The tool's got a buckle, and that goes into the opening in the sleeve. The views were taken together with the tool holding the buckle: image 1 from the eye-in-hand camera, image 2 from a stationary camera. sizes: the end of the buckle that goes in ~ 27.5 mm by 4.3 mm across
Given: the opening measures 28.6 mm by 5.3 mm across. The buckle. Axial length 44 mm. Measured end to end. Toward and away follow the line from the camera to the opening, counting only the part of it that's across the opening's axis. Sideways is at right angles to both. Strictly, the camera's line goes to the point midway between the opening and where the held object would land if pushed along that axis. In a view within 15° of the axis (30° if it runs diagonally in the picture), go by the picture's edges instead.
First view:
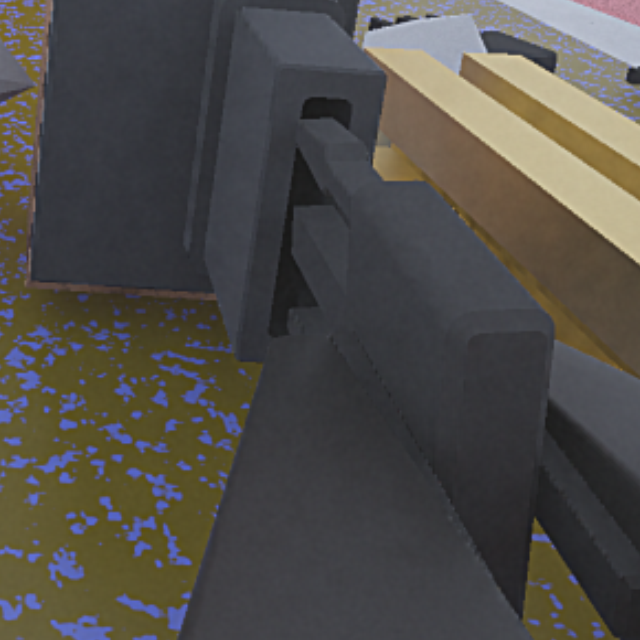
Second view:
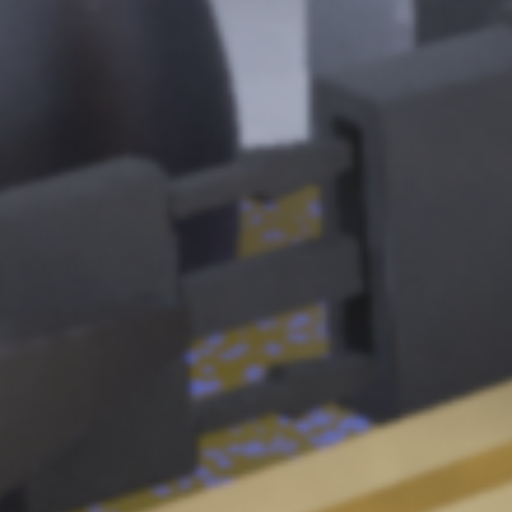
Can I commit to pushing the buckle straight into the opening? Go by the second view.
No. Roll the buckle 6 degrees clockwise, as seen from its back end. Then guide it straight in.
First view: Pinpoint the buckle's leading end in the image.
[311, 227]
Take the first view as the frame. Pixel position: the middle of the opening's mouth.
[309, 223]
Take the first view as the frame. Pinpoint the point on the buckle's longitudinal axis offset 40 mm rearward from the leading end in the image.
[465, 488]
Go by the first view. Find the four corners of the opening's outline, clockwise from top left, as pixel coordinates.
[303, 95], [354, 99], [314, 342], [266, 339]
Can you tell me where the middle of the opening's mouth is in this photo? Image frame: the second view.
[353, 256]
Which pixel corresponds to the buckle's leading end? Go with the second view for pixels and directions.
[351, 260]
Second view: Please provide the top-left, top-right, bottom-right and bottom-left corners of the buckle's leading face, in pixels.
[324, 135], [350, 141], [378, 383], [352, 377]
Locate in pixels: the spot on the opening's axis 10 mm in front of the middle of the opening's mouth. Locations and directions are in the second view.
[270, 280]
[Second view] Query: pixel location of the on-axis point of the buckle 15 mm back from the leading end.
[227, 297]
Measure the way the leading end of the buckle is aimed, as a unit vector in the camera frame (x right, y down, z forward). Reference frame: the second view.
[0.79, -0.24, 0.56]
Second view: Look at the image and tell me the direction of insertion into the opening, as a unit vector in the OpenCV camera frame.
[0.81, -0.24, 0.54]
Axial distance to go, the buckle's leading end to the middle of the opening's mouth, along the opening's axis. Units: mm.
0.4 mm
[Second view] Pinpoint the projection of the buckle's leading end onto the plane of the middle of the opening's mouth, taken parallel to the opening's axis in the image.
[354, 259]
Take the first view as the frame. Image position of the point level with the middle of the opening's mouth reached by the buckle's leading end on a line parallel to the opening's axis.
[310, 225]
